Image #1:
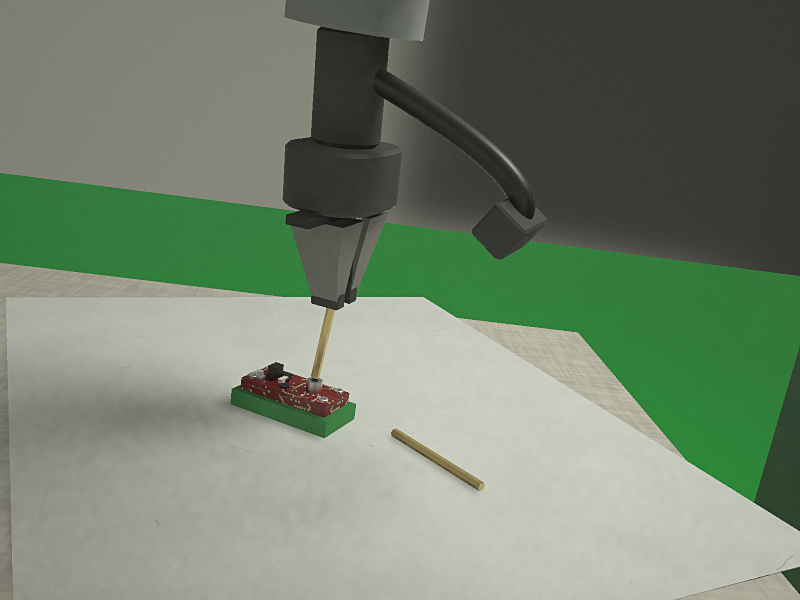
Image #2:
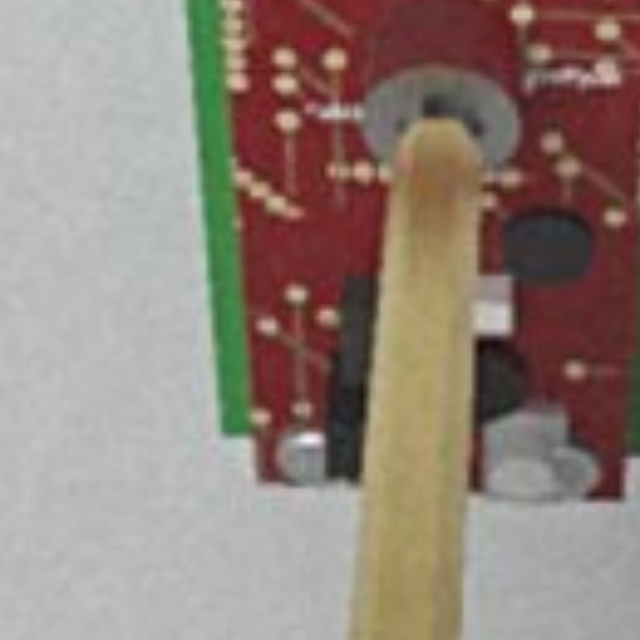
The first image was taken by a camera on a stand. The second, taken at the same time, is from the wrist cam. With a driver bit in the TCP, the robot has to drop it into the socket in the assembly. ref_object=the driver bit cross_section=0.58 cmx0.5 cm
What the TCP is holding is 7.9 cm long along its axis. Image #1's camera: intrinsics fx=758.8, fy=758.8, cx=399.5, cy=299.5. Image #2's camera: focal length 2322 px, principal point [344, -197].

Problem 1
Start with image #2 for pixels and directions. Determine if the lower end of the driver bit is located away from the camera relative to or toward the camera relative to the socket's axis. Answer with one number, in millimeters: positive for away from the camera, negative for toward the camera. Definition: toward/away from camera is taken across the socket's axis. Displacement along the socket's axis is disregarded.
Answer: 0.1
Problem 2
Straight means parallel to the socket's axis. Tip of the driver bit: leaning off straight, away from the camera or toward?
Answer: Away
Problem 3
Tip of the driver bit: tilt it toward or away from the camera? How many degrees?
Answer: Toward, 7°
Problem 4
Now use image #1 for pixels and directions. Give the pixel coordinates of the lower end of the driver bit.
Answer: [315, 377]
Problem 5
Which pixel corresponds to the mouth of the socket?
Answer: [314, 380]
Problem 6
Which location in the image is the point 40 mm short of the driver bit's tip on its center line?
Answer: [327, 321]
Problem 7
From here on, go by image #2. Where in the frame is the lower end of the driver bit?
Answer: [438, 149]
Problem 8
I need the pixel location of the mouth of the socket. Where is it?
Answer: [440, 126]
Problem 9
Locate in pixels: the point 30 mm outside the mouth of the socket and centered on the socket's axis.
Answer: [415, 490]
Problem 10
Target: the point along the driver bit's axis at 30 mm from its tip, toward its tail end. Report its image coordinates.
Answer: [415, 475]
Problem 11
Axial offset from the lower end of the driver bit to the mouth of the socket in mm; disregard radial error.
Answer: 2.0 mm
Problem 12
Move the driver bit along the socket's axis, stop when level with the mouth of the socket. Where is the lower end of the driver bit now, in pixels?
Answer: [439, 128]
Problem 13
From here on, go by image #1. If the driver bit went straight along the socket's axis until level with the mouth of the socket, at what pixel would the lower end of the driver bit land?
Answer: [314, 380]
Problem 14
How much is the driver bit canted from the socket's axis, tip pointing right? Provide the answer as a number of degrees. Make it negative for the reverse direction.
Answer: -6
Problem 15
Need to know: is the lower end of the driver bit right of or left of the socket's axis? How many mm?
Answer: left, 0.1 mm
